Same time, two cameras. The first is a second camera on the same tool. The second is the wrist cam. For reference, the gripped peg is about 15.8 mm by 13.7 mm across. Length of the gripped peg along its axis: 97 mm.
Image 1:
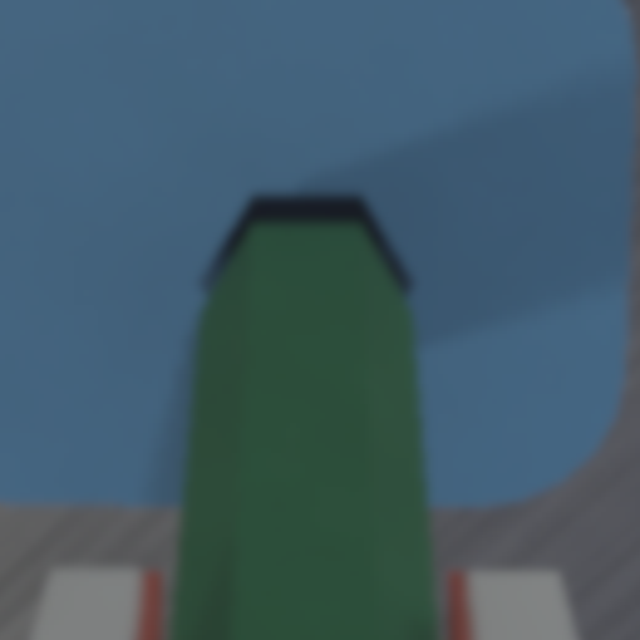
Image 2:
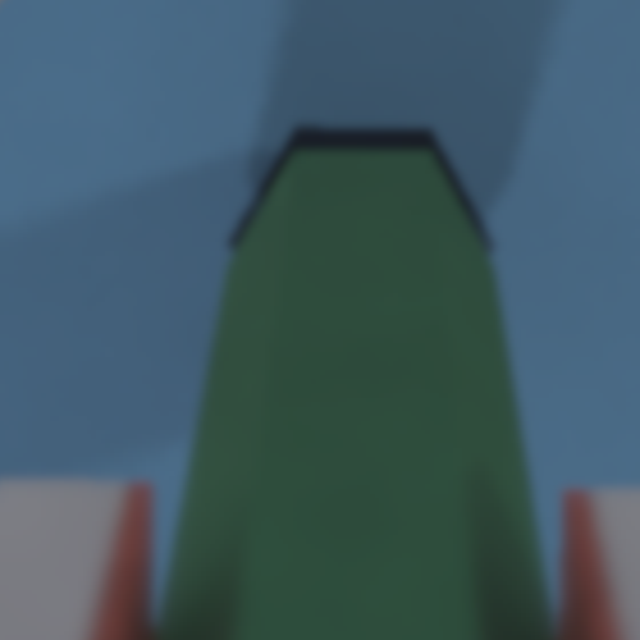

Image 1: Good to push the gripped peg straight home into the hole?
Yes. It's lined up and straight, so push it straight in.
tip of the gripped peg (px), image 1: (306, 312)
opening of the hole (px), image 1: (306, 283)
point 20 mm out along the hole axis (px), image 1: (306, 380)
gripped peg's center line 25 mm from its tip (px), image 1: (305, 441)
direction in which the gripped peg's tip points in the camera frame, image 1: [-0.01, -0.32, 0.95]
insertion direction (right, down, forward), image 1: [-0.01, -0.32, 0.95]
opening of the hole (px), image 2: (361, 244)
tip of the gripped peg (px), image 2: (361, 266)
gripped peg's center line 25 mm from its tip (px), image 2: (359, 373)
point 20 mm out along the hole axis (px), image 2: (360, 321)
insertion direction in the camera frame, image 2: [0.01, -0.35, 0.94]
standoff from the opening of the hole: 6.3 mm
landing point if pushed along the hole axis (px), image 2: (361, 244)
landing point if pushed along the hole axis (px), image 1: (306, 283)
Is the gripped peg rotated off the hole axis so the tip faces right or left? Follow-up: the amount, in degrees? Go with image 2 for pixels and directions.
0°
